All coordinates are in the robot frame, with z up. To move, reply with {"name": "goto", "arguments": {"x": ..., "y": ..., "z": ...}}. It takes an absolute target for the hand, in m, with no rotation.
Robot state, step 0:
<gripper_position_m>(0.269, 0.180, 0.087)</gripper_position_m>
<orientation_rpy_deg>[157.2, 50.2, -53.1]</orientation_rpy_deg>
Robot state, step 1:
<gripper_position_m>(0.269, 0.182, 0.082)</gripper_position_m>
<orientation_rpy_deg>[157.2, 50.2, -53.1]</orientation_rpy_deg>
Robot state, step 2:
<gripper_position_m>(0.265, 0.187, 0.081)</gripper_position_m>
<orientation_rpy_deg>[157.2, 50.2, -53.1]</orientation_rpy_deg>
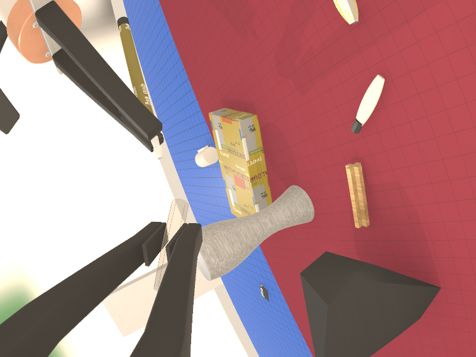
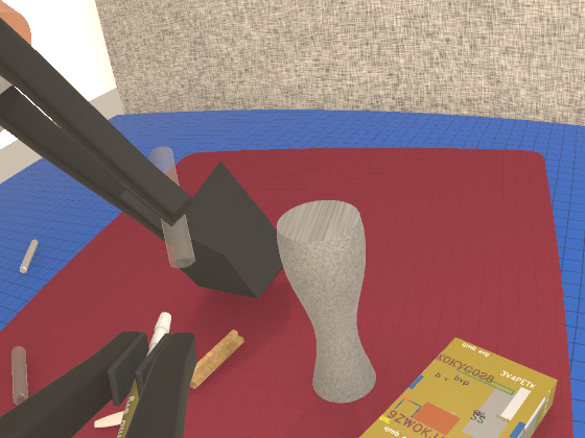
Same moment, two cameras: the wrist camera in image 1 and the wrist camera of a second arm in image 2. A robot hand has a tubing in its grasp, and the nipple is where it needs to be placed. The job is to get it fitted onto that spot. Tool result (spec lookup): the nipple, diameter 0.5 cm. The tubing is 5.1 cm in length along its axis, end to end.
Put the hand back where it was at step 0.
{"name": "goto", "arguments": {"x": 0.269, "y": 0.180, "z": 0.087}}

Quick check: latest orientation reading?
[157.2, 50.2, -53.1]
